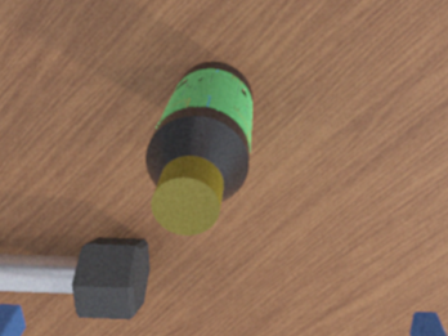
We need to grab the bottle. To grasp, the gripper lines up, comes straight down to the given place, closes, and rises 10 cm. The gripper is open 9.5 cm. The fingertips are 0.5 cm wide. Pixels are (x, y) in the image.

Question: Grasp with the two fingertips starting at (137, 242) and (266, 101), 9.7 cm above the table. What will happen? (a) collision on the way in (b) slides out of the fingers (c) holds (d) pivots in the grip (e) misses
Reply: c
